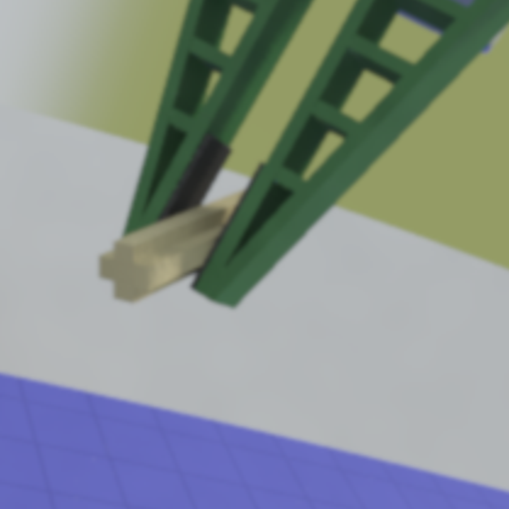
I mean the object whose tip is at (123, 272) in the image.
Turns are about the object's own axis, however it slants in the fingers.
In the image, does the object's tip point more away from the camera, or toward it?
toward

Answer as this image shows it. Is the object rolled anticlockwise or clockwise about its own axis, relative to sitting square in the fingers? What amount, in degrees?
18° anticlockwise

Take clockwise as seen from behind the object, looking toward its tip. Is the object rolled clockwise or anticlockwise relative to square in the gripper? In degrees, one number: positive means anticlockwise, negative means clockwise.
-18

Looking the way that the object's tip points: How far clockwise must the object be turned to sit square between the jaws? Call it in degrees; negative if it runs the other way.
-18
